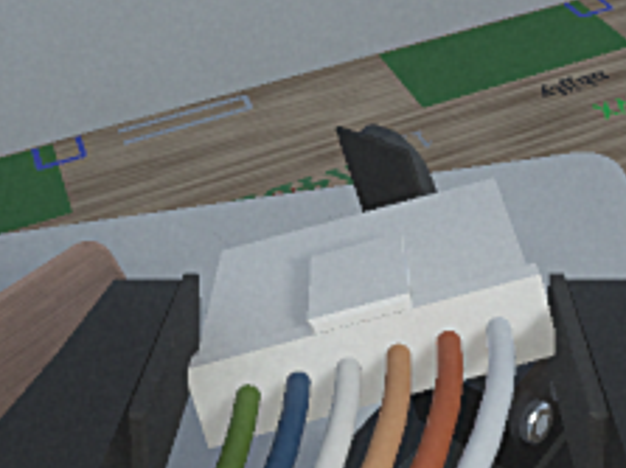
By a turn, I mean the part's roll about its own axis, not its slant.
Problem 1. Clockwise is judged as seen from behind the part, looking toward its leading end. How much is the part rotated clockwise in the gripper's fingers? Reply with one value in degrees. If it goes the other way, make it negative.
-15
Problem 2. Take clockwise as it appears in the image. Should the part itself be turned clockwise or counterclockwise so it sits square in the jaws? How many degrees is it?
clockwise, 15°
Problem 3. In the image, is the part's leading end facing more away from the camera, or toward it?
away
